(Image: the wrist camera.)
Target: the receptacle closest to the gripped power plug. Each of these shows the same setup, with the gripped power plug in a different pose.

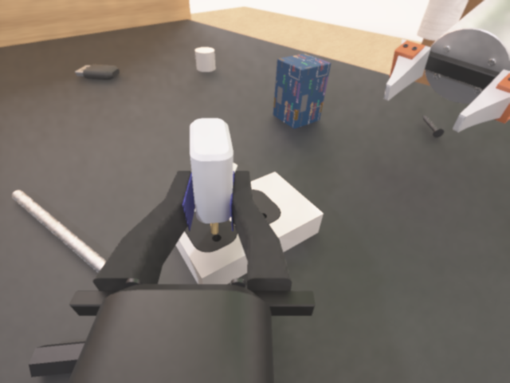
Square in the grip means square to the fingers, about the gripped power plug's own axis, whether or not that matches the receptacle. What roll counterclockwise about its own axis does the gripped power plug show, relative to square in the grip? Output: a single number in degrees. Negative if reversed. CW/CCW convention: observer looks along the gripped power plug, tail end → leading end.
+10
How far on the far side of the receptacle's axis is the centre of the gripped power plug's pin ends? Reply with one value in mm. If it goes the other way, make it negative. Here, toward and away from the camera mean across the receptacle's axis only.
-1
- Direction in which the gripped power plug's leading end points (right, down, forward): [-0.07, 0.75, 0.66]

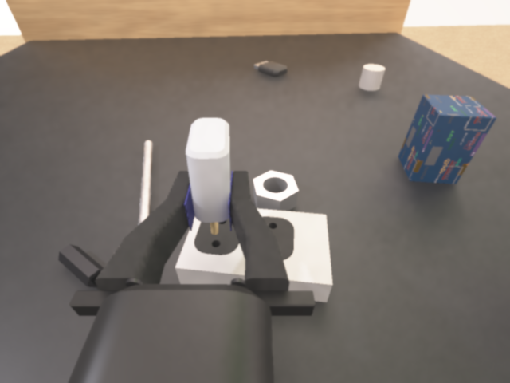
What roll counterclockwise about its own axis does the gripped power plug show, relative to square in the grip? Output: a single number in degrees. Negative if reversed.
+4
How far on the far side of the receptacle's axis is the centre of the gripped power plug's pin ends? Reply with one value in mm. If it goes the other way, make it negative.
-3
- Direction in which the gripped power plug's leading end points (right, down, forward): [-0.04, 0.76, 0.64]

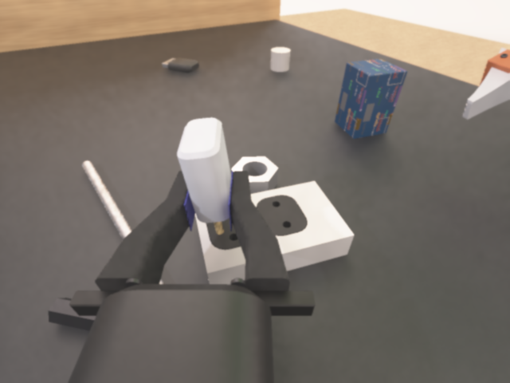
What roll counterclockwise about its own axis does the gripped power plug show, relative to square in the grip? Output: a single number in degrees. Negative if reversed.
+3
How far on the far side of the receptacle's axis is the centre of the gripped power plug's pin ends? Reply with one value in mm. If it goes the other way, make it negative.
-1
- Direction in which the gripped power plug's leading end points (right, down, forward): [0.09, 0.76, 0.64]

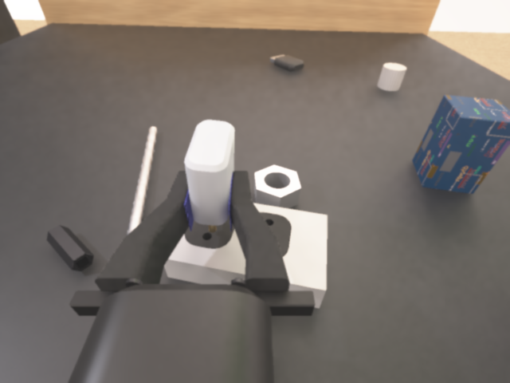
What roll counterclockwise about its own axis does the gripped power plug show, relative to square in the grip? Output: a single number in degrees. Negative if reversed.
-4
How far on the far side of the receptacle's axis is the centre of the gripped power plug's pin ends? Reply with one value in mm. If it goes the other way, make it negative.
+2
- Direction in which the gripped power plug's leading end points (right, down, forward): [-0.07, 0.67, 0.74]
